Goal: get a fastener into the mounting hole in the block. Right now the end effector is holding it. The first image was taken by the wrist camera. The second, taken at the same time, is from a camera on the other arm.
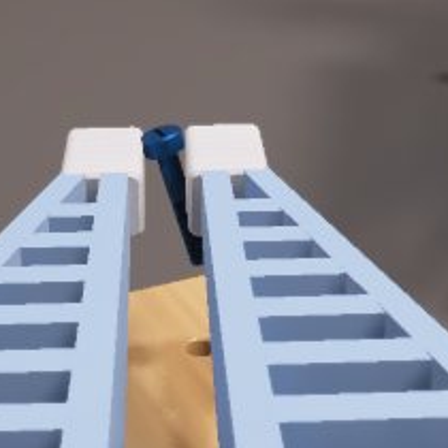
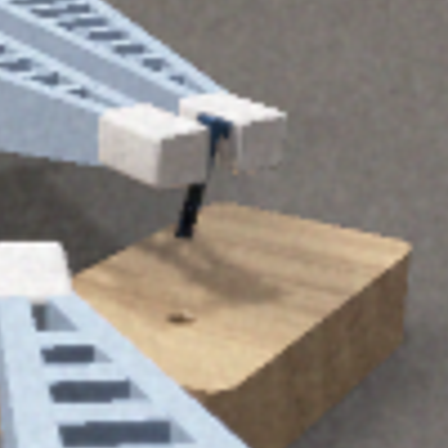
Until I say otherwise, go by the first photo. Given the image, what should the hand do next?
Swing the fastener's tail end 16° right, pivoting on its tip. Then guide it straight in.

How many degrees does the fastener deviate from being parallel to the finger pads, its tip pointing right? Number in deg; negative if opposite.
16

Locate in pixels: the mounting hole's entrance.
(201, 346)

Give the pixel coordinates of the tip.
(201, 261)

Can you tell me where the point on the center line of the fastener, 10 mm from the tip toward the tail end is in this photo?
(180, 196)

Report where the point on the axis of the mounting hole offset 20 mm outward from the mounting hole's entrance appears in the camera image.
(200, 218)

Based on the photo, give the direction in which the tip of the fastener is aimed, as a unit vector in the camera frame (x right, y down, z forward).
[0.28, 0.90, 0.34]

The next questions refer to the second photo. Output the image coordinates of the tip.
(183, 237)

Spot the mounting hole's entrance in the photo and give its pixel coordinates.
(181, 318)

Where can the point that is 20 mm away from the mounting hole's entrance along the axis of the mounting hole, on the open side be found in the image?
(185, 198)

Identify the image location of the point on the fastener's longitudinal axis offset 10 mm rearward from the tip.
(199, 175)

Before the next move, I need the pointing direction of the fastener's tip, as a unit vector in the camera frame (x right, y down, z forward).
[-0.23, 0.94, 0.25]

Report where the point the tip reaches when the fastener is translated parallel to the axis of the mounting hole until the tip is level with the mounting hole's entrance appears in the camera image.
(180, 318)

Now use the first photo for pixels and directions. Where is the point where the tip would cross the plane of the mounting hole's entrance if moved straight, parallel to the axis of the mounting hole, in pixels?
(202, 347)

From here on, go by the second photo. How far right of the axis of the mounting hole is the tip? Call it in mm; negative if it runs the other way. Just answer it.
0
